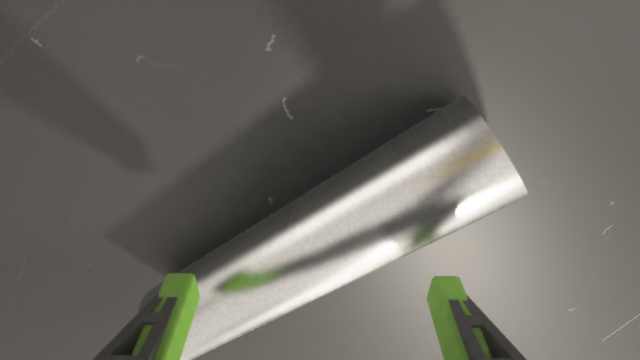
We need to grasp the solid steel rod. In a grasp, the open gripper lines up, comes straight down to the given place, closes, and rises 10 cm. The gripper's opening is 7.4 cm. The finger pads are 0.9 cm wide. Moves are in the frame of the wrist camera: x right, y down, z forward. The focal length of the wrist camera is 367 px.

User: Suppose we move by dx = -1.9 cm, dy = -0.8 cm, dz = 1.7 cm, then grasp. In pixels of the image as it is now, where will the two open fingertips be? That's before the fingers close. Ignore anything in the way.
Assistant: (160, 249) and (362, 251)

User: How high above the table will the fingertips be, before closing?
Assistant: 1.3 cm

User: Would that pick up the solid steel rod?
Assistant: No

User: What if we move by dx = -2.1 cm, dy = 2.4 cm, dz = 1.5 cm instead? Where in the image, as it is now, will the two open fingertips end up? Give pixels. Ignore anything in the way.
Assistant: (153, 340) and (358, 342)

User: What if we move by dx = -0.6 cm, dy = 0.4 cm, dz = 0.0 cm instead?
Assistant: (179, 298) and (410, 301)
